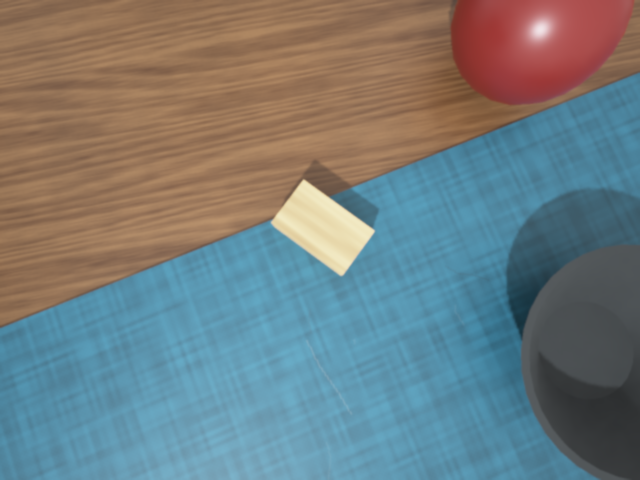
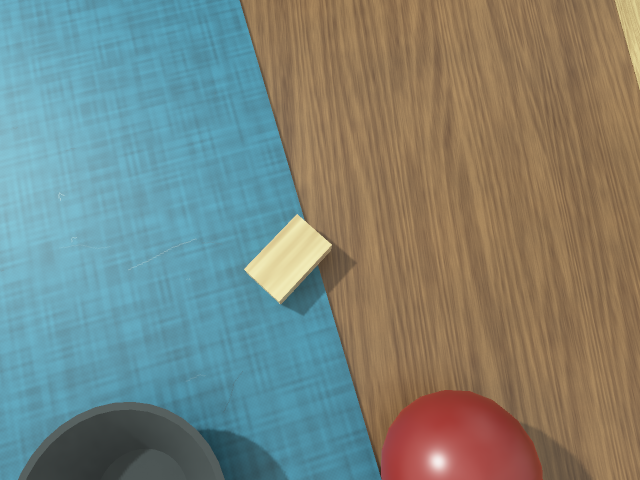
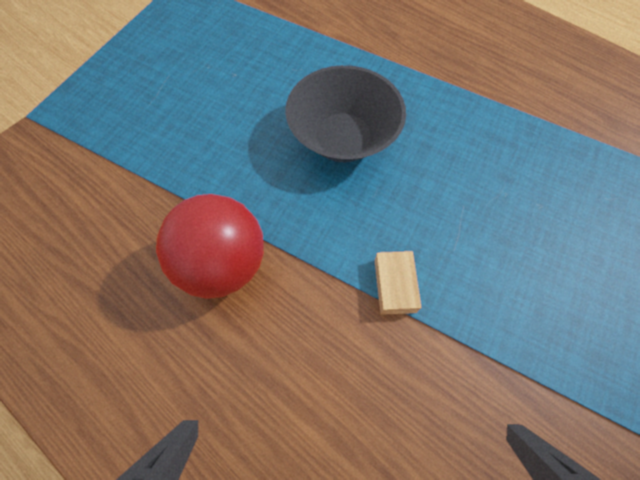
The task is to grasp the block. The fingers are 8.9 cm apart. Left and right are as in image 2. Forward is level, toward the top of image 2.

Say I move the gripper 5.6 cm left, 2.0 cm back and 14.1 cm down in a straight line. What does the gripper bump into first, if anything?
Nothing
